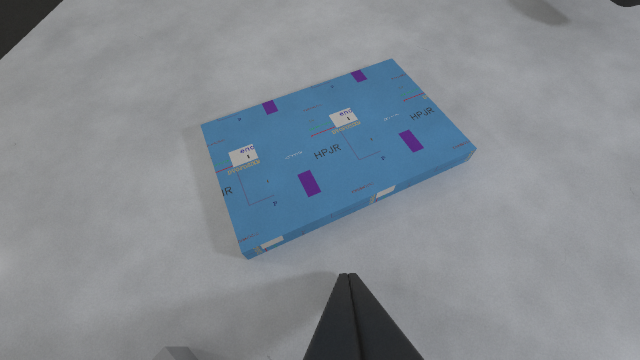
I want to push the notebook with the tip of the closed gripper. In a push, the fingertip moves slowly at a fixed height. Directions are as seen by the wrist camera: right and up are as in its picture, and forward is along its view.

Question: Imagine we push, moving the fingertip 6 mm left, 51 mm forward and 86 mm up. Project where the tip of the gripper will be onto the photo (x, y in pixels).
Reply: [331, 126]

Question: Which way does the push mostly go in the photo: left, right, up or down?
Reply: up

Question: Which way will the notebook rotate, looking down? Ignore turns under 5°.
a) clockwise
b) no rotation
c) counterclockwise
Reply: b
